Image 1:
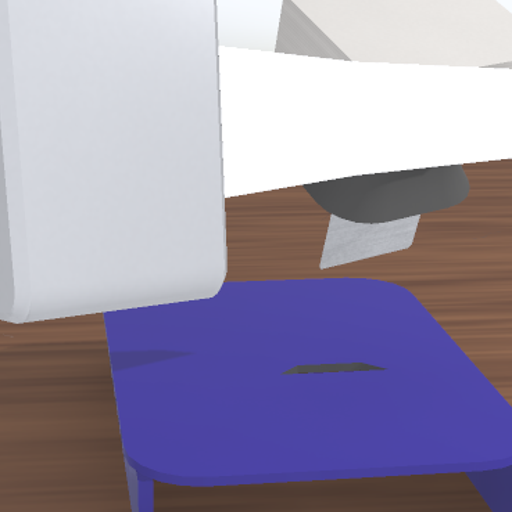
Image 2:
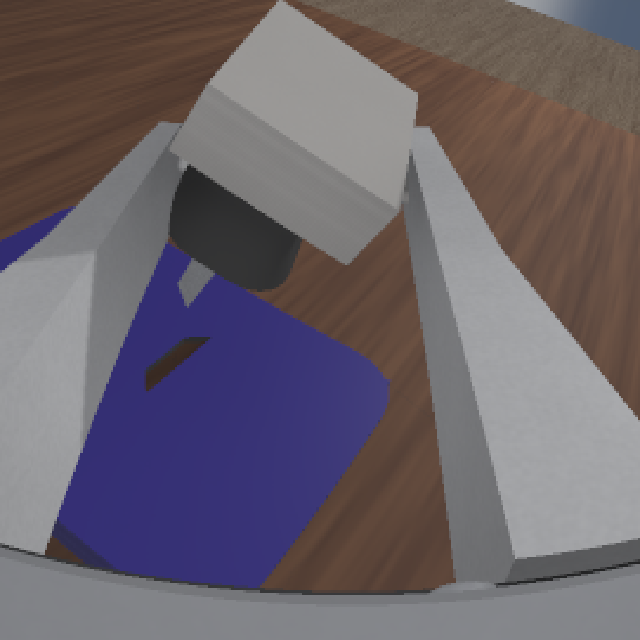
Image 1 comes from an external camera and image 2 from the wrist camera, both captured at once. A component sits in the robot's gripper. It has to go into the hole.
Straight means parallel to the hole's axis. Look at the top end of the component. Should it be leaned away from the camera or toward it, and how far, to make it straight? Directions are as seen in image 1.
Away from the camera, 21 degrees

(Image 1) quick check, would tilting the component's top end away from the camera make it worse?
no

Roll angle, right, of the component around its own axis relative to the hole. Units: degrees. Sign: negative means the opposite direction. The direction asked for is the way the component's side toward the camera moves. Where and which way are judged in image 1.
19

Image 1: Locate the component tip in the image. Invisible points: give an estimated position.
[360, 253]

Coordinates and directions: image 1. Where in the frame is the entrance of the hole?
[332, 367]

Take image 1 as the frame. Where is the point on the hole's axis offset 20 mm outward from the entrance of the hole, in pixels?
[337, 288]

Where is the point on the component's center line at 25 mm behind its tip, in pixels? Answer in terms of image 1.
[384, 161]

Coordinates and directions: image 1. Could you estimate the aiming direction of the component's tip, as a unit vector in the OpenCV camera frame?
[-0.10, 0.67, 0.73]

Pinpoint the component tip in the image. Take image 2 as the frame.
[197, 267]

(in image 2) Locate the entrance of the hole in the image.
[173, 358]

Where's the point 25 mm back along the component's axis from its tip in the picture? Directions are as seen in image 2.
[247, 201]

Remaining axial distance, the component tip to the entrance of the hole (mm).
29 mm

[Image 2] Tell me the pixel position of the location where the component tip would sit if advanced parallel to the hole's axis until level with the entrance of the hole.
[187, 350]

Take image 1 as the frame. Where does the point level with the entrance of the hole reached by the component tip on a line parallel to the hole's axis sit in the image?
[352, 368]

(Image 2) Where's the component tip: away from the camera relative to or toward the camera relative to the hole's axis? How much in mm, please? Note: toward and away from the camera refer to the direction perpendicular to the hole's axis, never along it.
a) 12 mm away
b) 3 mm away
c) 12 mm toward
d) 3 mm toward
b

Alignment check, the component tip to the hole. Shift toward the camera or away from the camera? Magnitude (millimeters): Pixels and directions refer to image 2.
Toward, 3 mm
